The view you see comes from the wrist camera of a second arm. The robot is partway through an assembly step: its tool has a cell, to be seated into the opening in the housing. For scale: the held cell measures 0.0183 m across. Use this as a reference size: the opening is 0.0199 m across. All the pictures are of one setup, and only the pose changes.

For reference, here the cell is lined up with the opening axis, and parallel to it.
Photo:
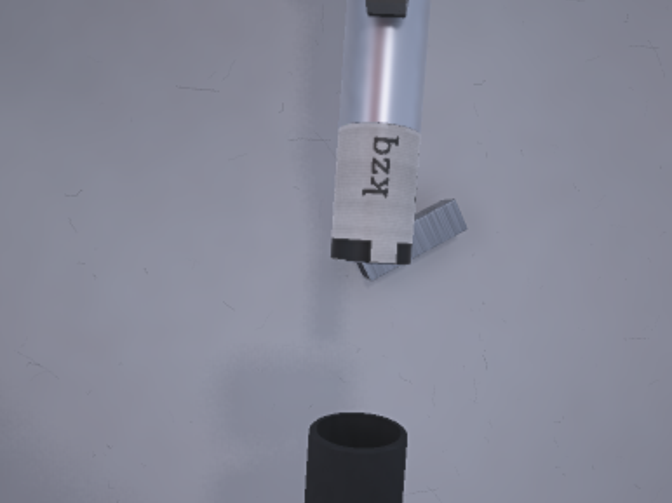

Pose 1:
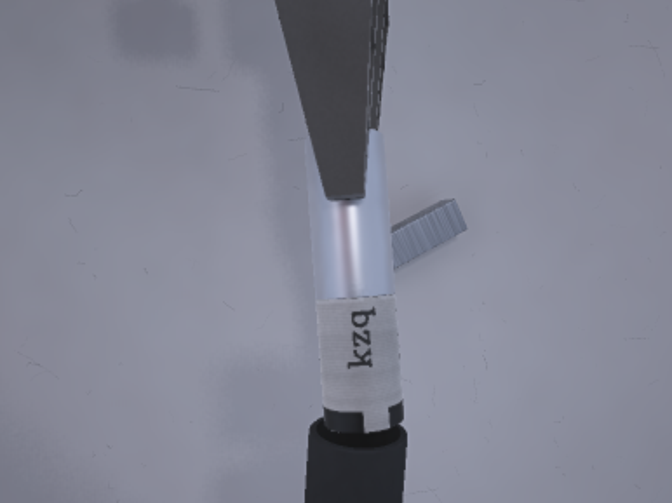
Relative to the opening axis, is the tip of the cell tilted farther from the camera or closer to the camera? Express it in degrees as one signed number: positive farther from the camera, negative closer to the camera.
-4

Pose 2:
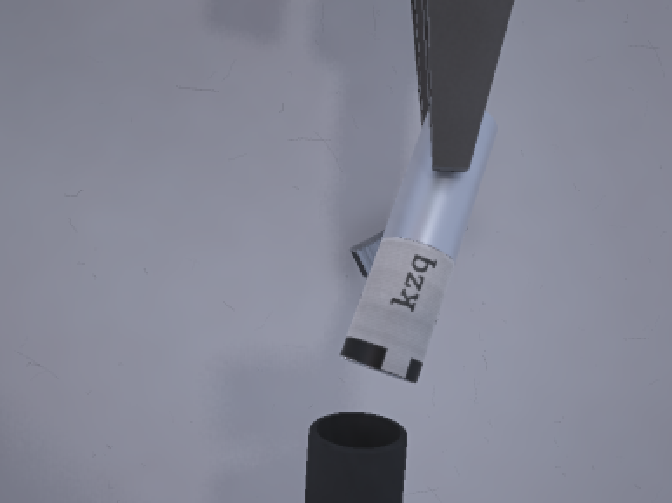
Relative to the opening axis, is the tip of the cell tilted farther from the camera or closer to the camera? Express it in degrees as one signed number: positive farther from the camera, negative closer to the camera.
-16

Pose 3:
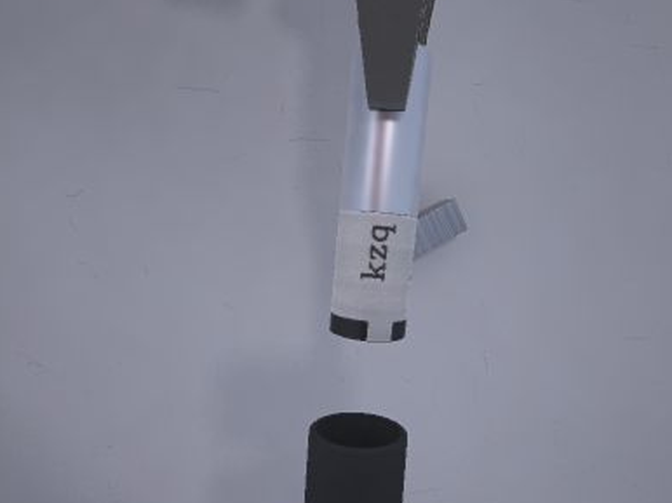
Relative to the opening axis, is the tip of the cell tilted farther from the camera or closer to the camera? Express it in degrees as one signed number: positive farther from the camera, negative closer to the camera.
1
